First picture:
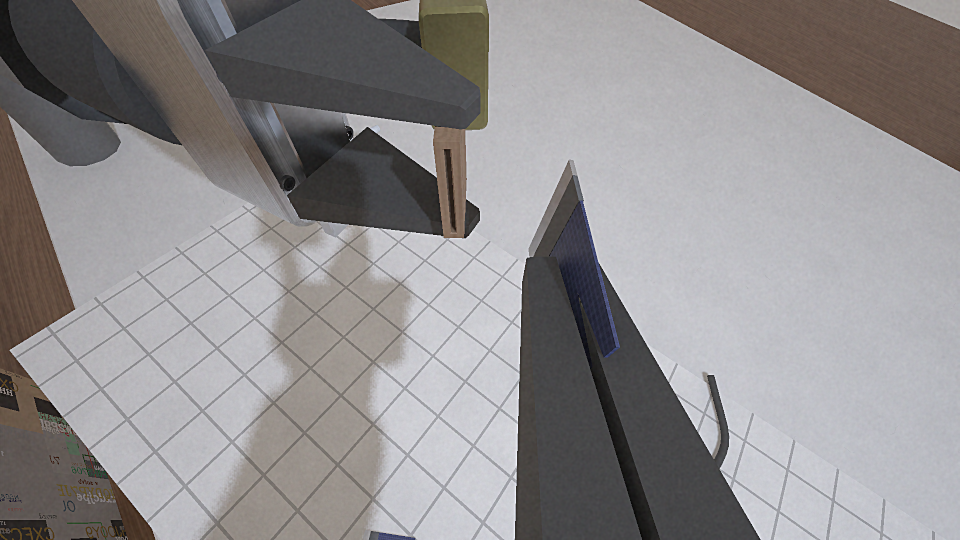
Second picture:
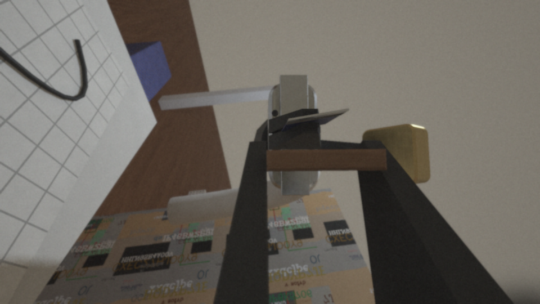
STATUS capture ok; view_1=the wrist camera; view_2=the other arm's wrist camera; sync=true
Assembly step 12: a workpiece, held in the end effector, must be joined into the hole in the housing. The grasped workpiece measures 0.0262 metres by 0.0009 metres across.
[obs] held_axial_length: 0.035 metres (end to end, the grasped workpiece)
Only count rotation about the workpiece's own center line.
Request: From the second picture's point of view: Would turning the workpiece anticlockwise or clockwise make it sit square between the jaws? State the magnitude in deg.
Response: 10° clockwise
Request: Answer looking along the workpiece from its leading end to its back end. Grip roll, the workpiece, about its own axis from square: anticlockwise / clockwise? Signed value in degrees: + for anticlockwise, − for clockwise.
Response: 10
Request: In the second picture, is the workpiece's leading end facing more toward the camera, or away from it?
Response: Toward
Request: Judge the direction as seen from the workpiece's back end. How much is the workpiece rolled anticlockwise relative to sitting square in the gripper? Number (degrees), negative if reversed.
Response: -10
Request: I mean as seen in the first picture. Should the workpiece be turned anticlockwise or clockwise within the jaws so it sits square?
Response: Anticlockwise
